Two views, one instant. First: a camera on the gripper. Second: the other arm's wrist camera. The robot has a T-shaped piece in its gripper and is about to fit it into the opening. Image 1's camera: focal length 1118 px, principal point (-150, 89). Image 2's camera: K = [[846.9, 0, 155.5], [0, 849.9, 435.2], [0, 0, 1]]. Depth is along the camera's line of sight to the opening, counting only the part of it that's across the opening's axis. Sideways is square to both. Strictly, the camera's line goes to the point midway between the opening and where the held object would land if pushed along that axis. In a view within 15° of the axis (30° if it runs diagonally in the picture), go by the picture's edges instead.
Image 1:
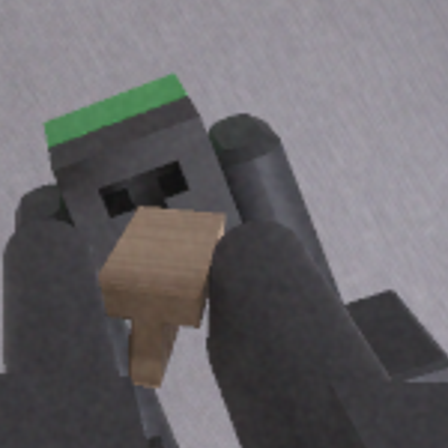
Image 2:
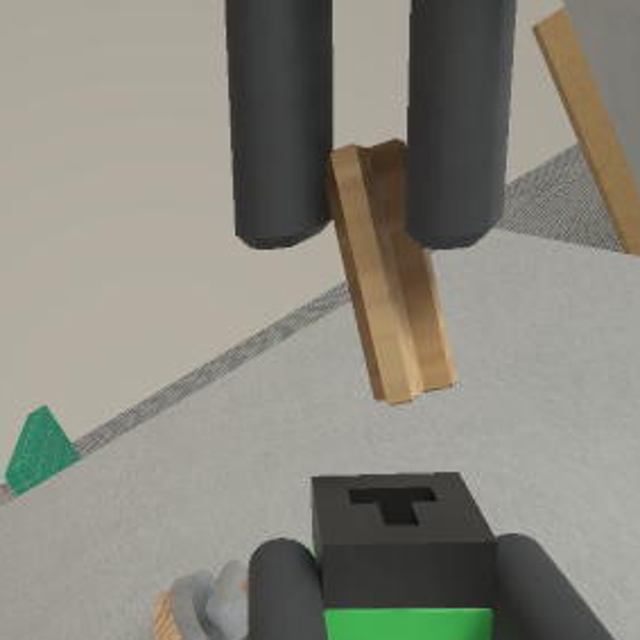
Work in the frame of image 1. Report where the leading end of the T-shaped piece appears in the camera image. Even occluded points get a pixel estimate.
(180, 249)
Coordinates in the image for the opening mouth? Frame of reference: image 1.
(152, 210)
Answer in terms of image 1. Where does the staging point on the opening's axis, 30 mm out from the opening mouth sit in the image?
(186, 303)
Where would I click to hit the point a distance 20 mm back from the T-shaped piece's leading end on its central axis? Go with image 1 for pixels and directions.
(162, 294)
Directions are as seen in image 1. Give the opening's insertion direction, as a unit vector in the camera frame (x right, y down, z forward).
[0.11, -0.29, 0.95]
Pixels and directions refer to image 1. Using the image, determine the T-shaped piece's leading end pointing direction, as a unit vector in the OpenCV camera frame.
[0.38, -0.14, 0.91]
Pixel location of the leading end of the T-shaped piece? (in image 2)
(410, 397)
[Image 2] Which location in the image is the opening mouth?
(395, 505)
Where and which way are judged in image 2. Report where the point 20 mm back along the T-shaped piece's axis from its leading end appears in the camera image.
(379, 259)
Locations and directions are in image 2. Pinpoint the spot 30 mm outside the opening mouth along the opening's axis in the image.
(399, 307)
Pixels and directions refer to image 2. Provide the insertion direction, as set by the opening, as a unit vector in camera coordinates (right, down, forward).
[0.08, 0.93, 0.35]
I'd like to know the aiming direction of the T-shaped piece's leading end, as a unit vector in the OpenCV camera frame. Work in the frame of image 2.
[0.25, 0.96, 0.10]
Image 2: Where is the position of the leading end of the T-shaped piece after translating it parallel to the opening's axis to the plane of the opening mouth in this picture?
(407, 503)
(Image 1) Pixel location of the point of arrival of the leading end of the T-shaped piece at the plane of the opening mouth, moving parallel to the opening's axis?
(162, 202)
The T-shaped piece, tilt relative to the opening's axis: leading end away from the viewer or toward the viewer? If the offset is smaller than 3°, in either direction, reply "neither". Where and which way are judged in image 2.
Toward
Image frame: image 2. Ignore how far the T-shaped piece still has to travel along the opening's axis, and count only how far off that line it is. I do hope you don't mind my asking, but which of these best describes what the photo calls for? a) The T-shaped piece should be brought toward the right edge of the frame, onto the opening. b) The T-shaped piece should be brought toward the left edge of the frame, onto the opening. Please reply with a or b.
b
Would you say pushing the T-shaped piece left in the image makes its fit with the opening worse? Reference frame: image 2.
No
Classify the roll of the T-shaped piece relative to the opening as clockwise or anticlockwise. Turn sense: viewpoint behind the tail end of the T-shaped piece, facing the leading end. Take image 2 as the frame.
Clockwise
